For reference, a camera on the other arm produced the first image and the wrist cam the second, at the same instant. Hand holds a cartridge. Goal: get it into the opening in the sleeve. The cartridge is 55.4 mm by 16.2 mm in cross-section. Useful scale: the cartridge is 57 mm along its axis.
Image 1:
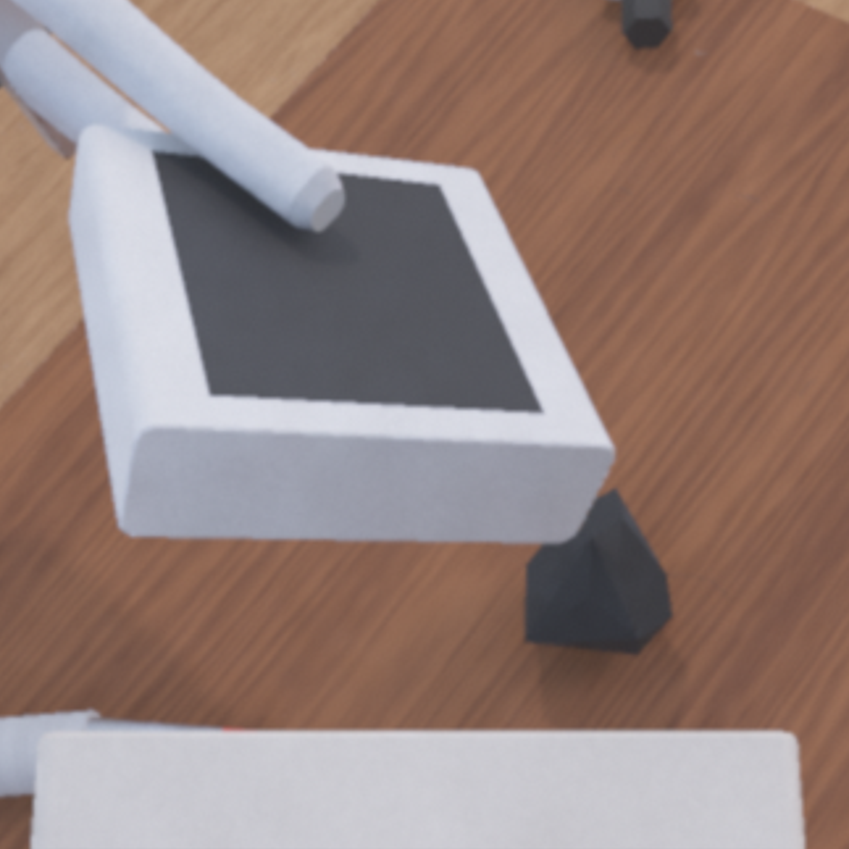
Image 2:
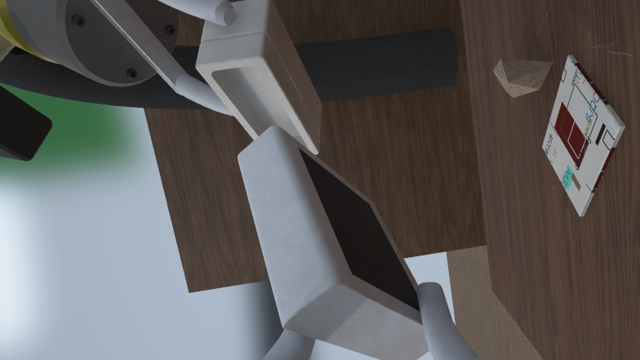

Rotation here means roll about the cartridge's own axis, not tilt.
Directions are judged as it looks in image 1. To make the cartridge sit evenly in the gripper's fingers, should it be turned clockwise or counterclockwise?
counterclockwise
